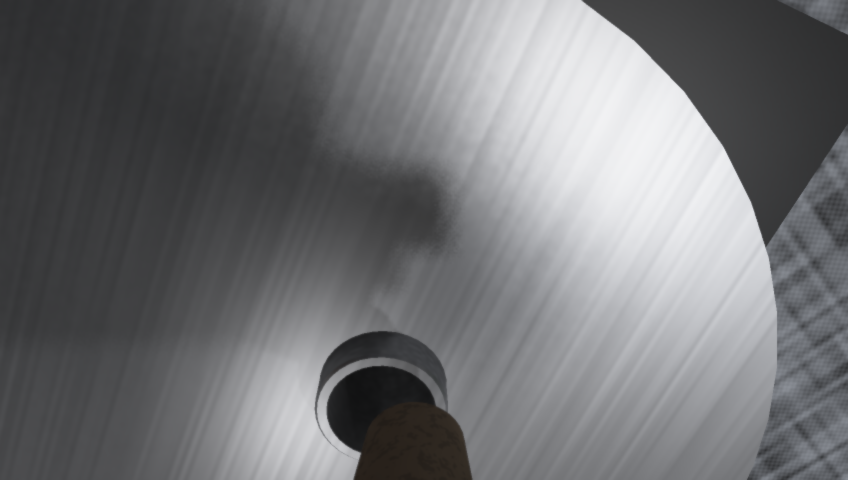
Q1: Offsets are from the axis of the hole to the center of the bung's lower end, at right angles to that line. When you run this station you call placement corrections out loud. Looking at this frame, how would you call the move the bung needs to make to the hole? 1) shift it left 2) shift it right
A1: 1
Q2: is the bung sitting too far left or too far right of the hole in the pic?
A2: too far right
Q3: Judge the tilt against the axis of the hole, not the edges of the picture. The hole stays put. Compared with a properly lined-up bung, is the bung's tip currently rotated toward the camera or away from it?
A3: The tip is rotated 3° away from the camera.
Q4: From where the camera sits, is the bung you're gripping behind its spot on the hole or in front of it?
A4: In front
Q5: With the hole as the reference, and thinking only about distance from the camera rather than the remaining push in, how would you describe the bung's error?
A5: Closer to the camera than the target
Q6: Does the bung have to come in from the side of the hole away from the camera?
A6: No
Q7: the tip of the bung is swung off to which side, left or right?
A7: right
